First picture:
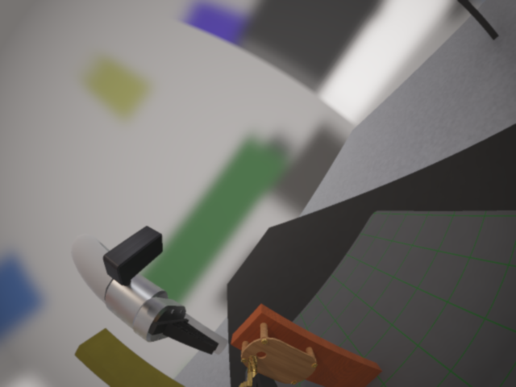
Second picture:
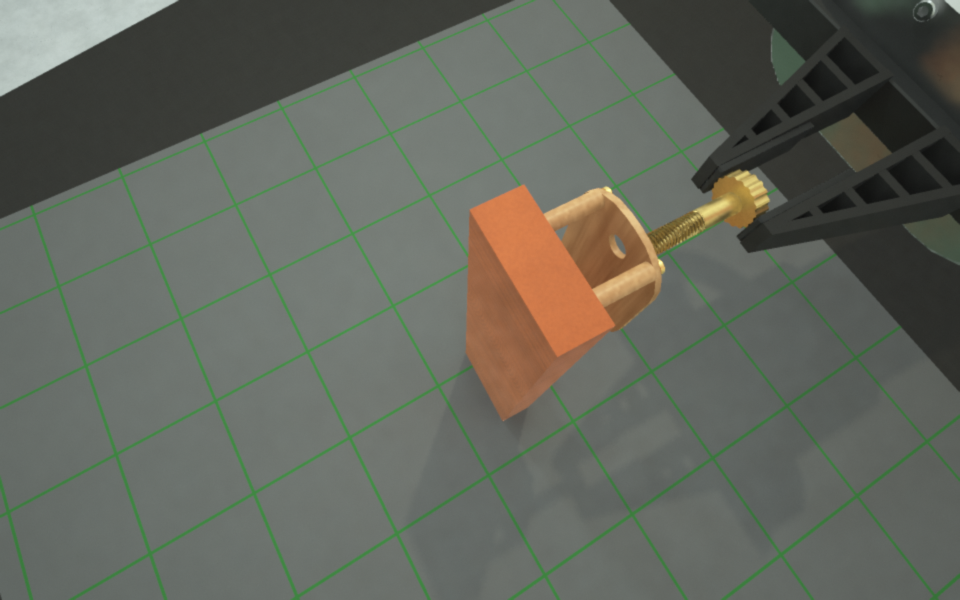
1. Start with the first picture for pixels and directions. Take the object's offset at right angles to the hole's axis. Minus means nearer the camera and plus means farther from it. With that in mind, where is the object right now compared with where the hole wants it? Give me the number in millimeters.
+1 mm
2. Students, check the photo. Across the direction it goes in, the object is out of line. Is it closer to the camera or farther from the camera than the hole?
Farther
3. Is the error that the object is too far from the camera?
Yes
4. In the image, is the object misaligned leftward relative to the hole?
Yes
